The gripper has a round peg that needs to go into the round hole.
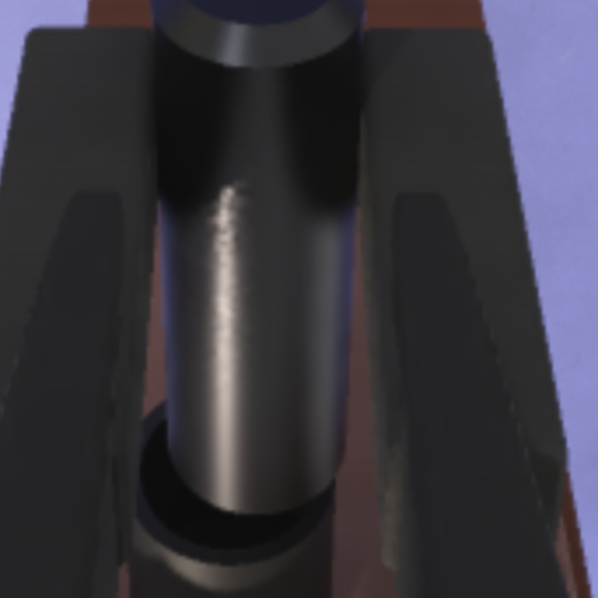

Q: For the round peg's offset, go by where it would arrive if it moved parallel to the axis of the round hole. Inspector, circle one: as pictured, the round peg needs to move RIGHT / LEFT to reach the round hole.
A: Left
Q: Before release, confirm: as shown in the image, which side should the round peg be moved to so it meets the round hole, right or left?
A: Left
